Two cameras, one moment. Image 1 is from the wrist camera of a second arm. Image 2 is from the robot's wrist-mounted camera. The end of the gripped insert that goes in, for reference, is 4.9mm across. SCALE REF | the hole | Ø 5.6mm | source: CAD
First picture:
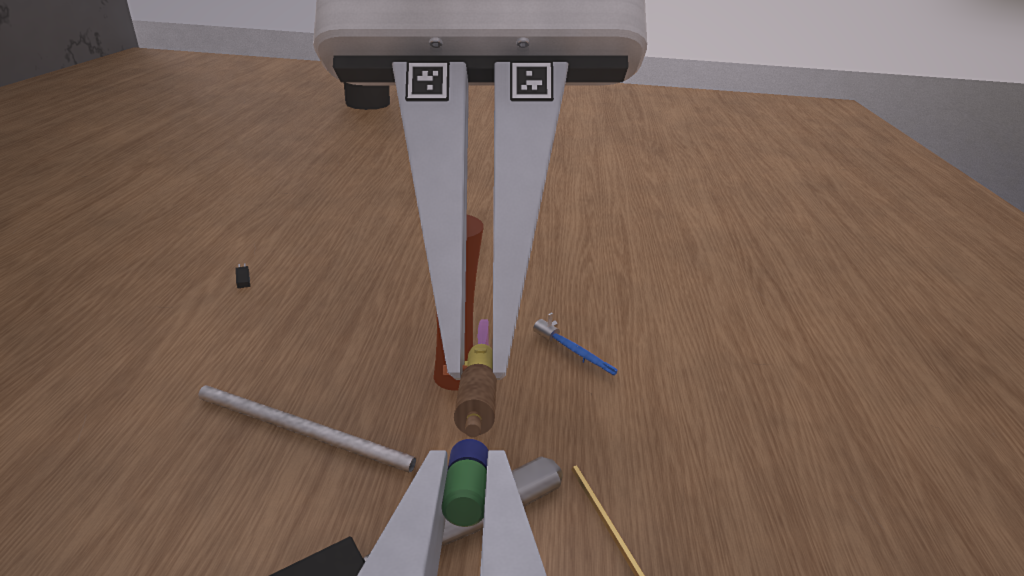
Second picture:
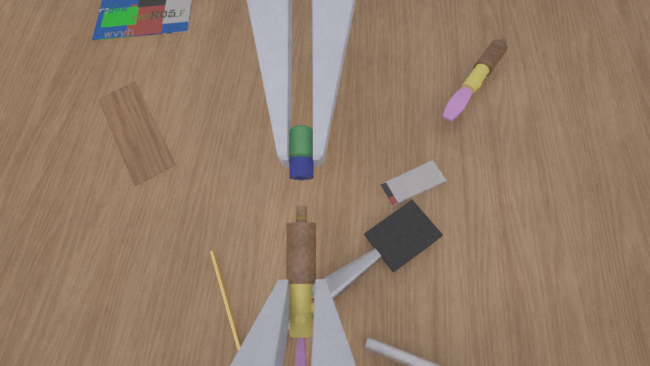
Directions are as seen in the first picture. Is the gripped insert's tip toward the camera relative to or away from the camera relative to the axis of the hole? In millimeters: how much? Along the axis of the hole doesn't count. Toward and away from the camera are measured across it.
0 mm
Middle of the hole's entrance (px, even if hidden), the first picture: [469, 456]
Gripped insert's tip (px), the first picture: [472, 430]
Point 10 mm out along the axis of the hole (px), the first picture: [472, 436]
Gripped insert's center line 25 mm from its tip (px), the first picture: [477, 391]
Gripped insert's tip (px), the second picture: [301, 206]
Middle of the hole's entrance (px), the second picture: [301, 177]
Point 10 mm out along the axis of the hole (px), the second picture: [301, 199]
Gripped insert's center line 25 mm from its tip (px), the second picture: [301, 262]
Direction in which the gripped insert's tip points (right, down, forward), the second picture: [-0.01, -0.98, 0.19]
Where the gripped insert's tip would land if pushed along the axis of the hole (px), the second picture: [301, 177]
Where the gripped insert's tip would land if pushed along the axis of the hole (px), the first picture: [469, 455]
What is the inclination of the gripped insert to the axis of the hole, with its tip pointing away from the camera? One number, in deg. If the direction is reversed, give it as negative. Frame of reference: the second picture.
0
